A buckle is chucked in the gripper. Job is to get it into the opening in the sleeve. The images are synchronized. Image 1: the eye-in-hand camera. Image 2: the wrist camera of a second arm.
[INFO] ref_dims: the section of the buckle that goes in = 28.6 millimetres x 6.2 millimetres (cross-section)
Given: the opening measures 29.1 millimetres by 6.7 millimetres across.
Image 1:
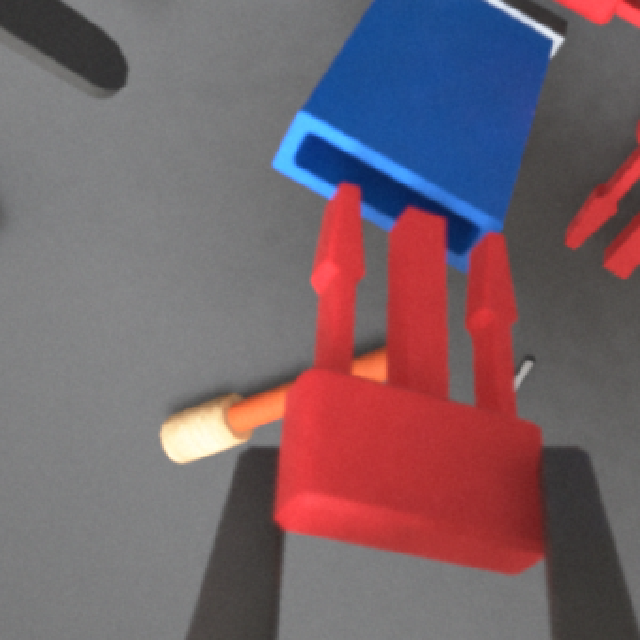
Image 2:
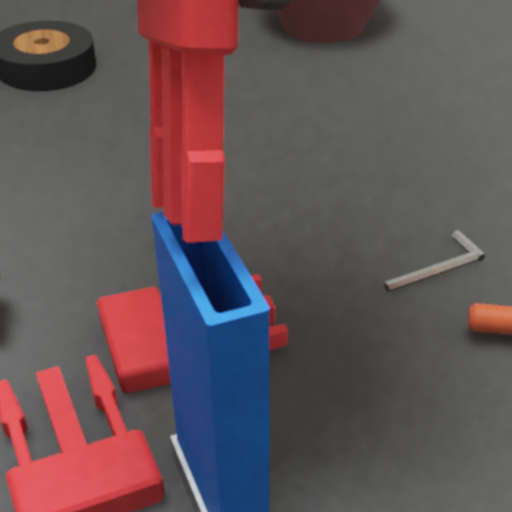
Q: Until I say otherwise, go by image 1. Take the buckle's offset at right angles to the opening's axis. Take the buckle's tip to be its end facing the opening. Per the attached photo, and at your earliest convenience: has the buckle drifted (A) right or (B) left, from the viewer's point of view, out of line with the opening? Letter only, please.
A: A

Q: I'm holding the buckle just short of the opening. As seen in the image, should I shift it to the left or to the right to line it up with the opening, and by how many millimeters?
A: To the left, 5.5 mm

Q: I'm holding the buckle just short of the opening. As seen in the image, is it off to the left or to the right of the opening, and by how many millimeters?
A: To the right, 5.5 mm

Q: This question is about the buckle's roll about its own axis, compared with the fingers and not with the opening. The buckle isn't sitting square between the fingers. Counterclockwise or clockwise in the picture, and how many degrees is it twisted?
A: Clockwise, 27°

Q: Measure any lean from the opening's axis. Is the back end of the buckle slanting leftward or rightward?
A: It slants rightward.

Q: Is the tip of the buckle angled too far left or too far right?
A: Too far left

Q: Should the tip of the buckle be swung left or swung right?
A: It should be swung right.

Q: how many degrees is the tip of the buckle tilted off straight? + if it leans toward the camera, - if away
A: +12°

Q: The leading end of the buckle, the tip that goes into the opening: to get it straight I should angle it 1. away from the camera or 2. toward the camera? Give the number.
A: 1

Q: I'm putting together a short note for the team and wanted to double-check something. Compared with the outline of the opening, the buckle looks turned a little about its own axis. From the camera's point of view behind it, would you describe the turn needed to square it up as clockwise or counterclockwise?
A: Counterclockwise

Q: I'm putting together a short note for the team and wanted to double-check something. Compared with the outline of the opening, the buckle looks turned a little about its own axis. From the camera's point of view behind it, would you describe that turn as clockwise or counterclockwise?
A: Clockwise

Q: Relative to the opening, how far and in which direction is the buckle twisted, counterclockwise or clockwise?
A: It's twisted 2° clockwise.
